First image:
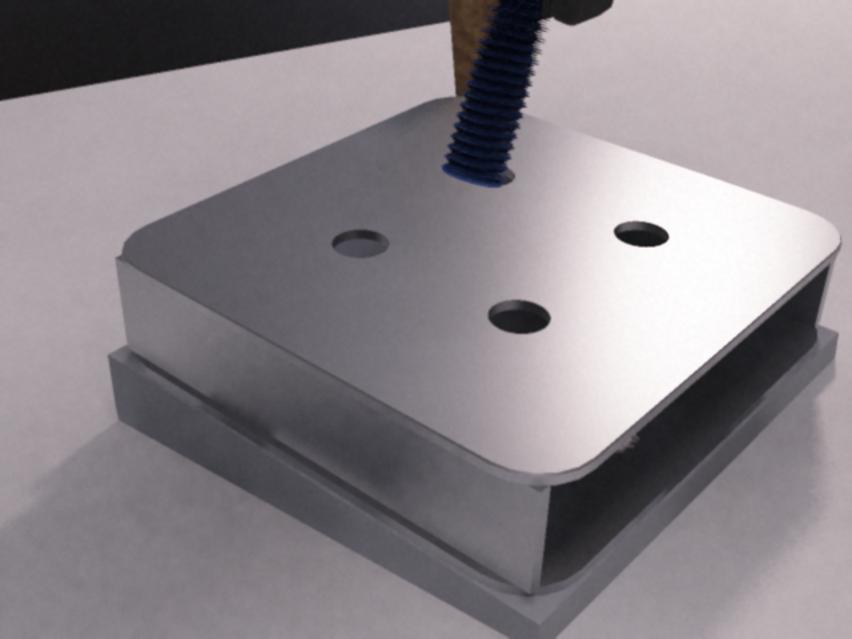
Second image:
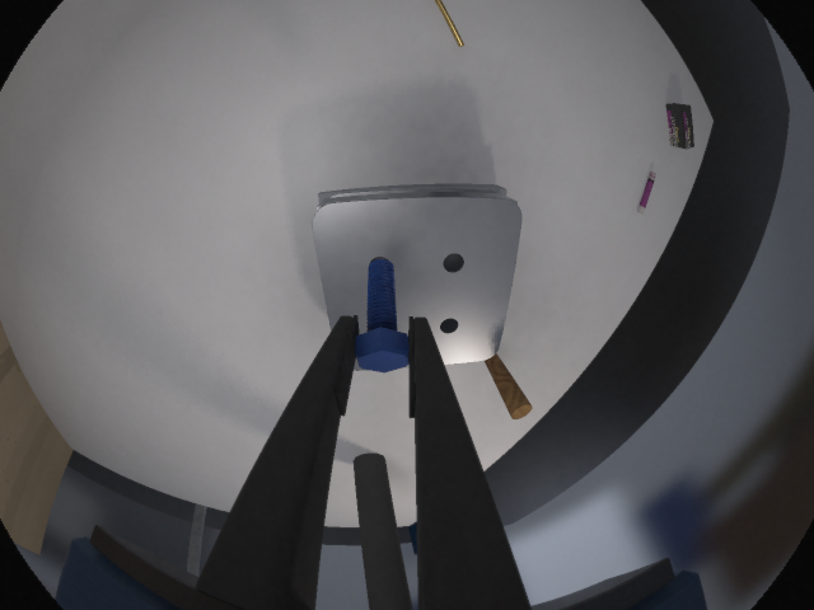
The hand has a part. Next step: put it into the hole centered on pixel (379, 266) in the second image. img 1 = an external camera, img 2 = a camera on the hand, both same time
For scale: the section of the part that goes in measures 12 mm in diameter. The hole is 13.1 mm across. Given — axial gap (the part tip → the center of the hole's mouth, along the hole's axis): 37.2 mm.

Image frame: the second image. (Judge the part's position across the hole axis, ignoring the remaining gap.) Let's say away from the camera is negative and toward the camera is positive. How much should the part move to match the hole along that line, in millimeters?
-16.7 mm
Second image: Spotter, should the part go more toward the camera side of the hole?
No
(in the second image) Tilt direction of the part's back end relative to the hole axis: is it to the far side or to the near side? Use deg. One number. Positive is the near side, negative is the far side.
-21
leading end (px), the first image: (471, 178)
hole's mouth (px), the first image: (519, 316)
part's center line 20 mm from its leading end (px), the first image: (503, 69)
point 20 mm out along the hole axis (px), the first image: (526, 231)
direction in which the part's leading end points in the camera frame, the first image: [-0.26, 0.92, 0.30]
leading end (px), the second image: (381, 267)
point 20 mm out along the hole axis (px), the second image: (379, 282)
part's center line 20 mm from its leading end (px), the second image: (381, 302)
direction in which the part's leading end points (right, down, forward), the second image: [-0.07, -0.80, 0.60]
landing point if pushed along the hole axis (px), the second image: (380, 240)
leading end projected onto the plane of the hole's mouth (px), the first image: (463, 347)
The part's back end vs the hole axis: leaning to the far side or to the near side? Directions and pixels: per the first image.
far side
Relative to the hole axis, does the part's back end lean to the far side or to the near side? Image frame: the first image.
far side
